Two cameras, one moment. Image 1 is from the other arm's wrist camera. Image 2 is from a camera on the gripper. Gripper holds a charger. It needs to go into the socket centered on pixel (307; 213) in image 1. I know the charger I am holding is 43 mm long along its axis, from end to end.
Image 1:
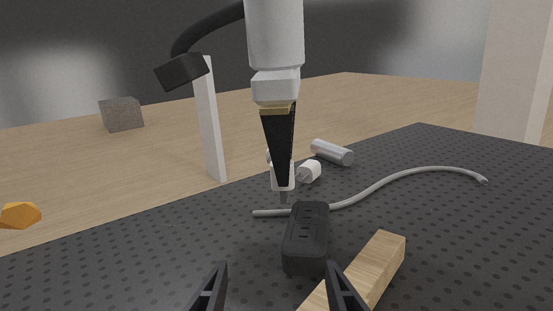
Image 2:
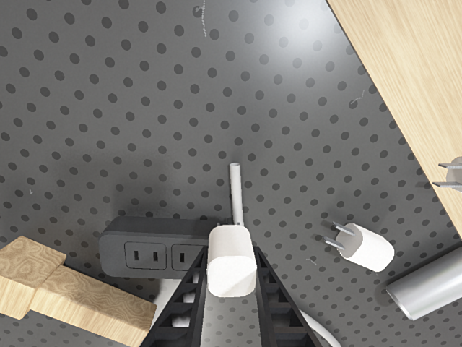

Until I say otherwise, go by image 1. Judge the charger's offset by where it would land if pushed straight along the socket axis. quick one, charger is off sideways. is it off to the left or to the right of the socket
to the left

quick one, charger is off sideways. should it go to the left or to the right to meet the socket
to the right

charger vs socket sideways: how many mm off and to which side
22.5 mm, left

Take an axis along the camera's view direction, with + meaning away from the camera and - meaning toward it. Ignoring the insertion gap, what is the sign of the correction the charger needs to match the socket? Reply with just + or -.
-
